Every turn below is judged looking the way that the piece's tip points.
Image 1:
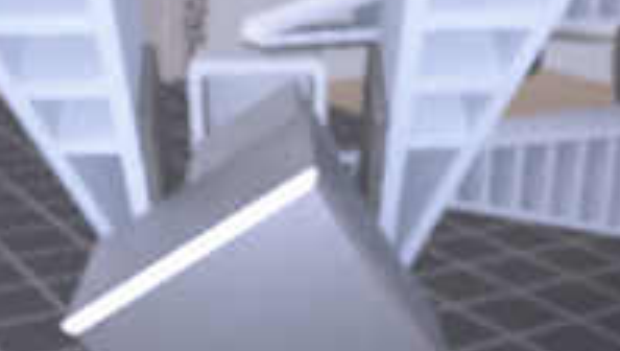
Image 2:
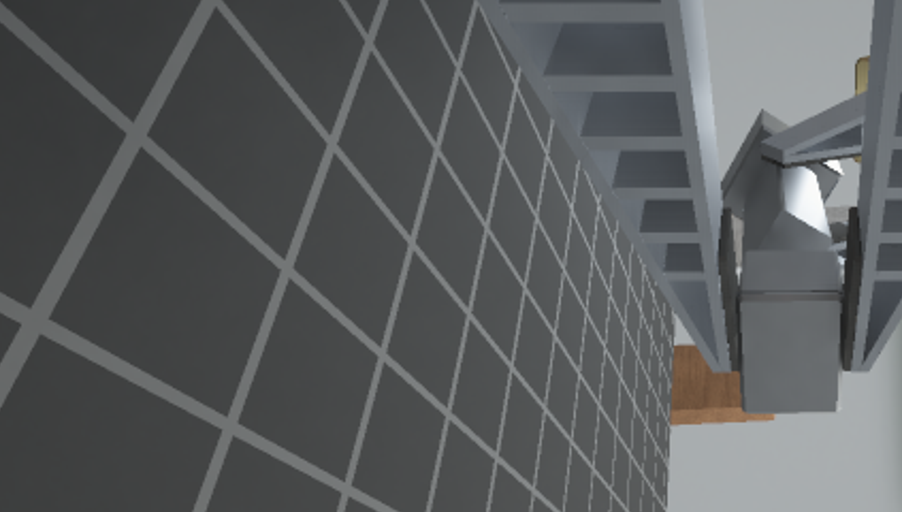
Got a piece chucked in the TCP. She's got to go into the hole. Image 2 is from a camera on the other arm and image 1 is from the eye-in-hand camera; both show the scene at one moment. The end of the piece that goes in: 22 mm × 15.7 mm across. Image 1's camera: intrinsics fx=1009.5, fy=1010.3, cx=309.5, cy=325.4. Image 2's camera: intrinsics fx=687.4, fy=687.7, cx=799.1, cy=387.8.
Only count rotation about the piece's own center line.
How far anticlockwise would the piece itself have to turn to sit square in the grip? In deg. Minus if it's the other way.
-32
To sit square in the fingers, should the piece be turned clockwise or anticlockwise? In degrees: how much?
32° clockwise
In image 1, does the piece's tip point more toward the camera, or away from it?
Away
